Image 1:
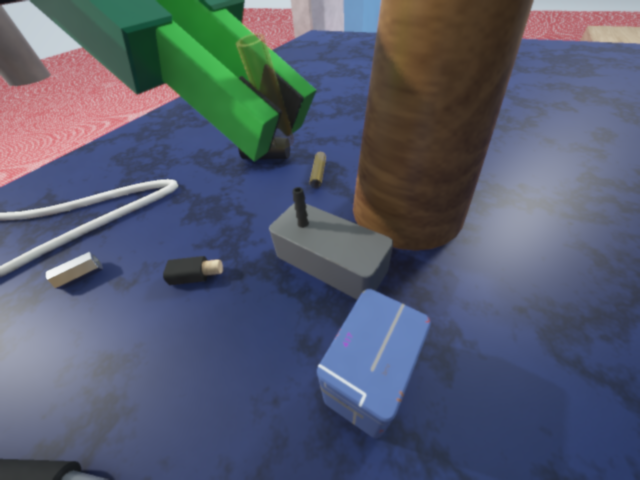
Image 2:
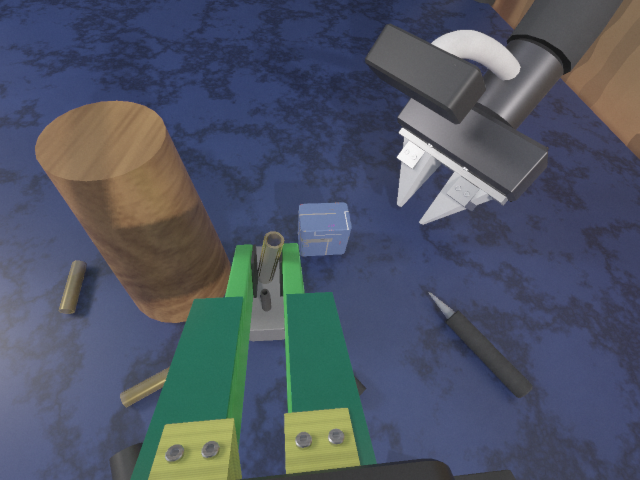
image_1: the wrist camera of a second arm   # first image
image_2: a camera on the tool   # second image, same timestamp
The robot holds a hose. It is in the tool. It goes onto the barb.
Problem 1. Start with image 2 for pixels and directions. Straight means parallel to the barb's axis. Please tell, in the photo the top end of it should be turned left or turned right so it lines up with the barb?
left
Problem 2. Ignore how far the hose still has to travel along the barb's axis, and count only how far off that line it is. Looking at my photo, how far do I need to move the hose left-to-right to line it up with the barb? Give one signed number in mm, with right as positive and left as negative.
-1.3 mm
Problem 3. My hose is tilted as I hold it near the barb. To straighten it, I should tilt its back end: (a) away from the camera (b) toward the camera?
a
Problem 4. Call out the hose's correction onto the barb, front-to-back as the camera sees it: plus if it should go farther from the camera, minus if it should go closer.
+2.3 mm
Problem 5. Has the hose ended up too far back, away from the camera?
No
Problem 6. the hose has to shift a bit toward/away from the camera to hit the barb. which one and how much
away, 2.3 mm
